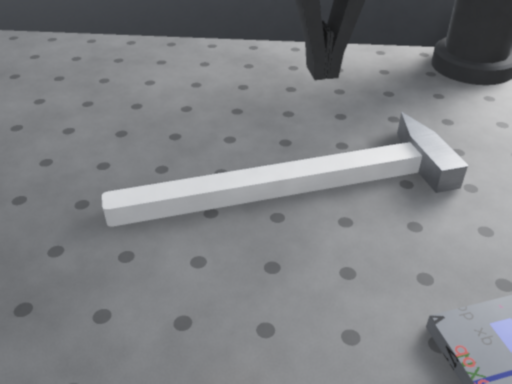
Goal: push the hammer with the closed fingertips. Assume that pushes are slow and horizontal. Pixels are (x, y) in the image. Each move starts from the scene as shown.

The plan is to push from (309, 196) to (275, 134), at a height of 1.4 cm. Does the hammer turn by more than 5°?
Yes

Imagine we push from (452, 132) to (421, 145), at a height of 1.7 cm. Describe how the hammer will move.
It slides along with almost no turn.

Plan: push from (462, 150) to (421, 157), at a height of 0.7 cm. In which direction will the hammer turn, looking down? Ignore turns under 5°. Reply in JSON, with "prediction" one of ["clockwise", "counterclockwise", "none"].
{"prediction": "none"}
